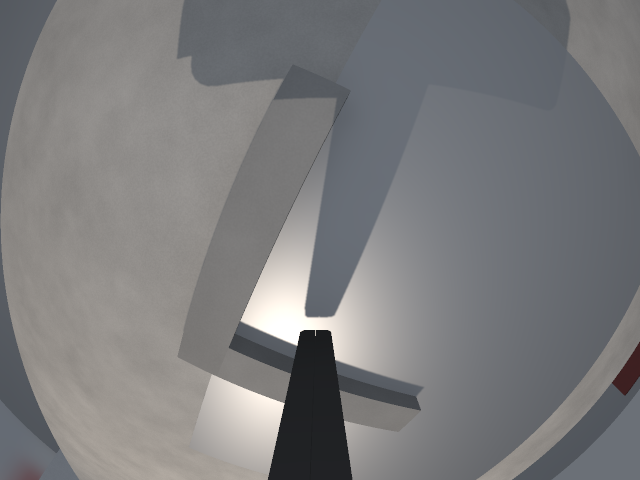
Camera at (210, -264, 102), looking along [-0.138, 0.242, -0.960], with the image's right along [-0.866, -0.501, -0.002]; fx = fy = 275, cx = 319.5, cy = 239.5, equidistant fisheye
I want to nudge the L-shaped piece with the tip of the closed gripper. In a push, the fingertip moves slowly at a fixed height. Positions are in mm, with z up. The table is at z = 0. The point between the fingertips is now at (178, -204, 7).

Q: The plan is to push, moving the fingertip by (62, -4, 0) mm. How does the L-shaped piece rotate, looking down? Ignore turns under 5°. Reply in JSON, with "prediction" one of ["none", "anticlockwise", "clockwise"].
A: {"prediction": "none"}

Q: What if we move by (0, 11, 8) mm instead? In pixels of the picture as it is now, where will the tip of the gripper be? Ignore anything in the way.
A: (302, 361)

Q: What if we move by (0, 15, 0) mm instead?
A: (299, 356)

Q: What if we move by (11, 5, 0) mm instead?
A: (286, 331)
